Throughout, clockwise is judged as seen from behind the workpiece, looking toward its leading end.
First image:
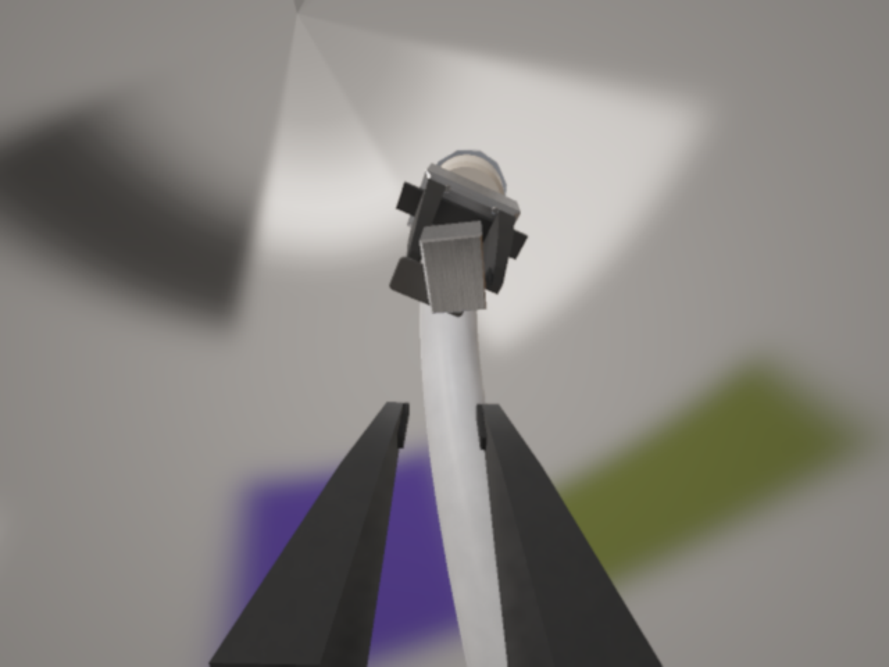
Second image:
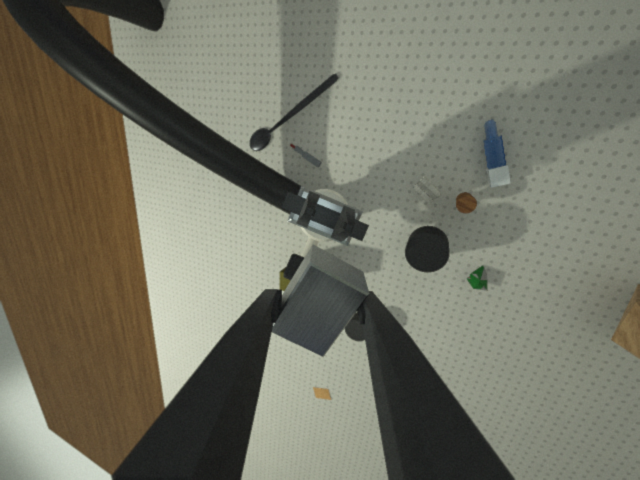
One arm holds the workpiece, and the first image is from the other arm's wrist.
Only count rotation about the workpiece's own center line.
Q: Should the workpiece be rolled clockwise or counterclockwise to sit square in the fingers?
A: counterclockwise
